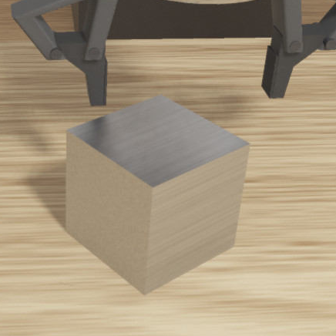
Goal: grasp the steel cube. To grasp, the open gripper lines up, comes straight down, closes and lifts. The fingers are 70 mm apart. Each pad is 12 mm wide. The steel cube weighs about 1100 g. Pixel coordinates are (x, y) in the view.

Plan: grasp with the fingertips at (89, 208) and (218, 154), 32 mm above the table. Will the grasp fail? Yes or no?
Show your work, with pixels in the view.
Way in: clear.
The fingers overlap it by 20 mm from their tips.
Width at the pads: 51 mm
Once gripped, the pads press on it head-on.
Weight: about 1100 g
Center of mass: (153, 190), 2 mm horizontally from the middle of where it's gripped
The pads can hold that.
Answer: No
